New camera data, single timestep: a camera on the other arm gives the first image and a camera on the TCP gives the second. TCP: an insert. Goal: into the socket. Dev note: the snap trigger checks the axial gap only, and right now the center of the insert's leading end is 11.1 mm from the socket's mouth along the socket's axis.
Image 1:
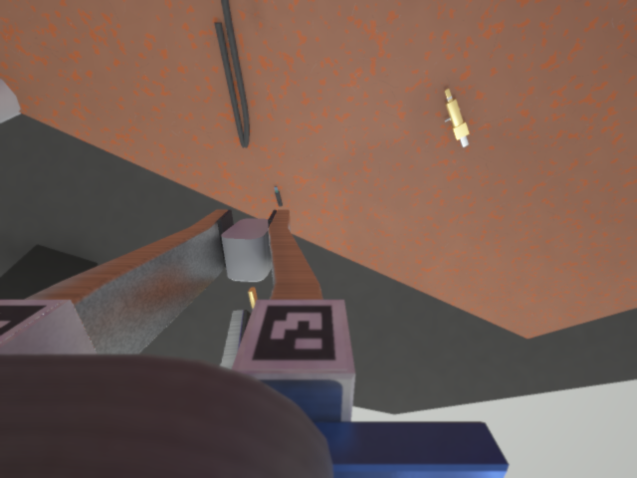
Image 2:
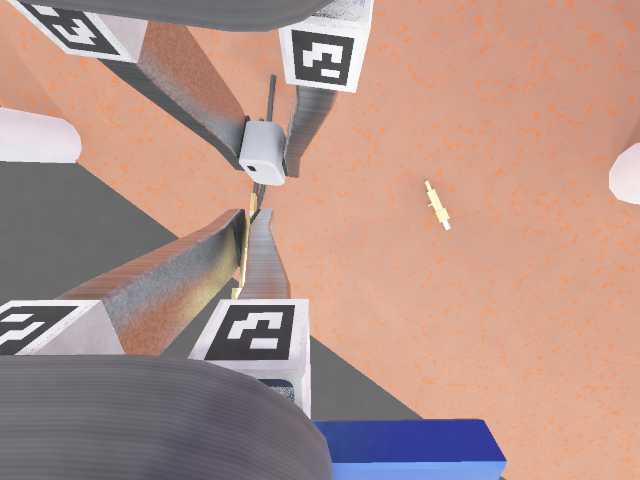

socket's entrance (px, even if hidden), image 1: (242, 273)
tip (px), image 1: (251, 289)
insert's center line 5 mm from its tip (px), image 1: (253, 298)
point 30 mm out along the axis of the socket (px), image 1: (249, 327)
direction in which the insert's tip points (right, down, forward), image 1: [-0.13, -0.95, -0.28]
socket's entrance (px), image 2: (251, 168)
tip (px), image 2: (254, 195)
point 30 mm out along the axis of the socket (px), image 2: (240, 231)
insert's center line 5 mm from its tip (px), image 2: (253, 204)
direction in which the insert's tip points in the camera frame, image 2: [0.00, -0.97, 0.26]
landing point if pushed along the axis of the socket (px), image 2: (258, 173)
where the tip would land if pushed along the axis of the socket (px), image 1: (249, 269)

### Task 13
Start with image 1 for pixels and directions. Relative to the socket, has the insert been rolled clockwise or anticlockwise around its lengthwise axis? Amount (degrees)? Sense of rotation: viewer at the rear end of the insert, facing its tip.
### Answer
Can't tell exactly from this view: probably between 38.0° clockwise and 11.0° anticlockwise. A closer look or another angle would help.

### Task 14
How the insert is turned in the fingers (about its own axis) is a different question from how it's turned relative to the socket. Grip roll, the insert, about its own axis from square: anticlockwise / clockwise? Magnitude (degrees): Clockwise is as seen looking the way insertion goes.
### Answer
Can't tell exactly from this view: probably between 30.0° clockwise and 19.0° anticlockwise. I'd look again from closer, or from another side.

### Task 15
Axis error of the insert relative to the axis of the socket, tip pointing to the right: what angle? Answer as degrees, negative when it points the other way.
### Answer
-5.3

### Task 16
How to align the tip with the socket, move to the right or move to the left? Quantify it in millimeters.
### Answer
3.2 mm left

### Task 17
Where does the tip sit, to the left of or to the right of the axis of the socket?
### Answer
right

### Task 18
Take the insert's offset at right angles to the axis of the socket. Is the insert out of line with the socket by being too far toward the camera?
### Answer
No

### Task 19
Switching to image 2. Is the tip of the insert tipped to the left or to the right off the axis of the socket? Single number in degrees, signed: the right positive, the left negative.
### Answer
-5.5
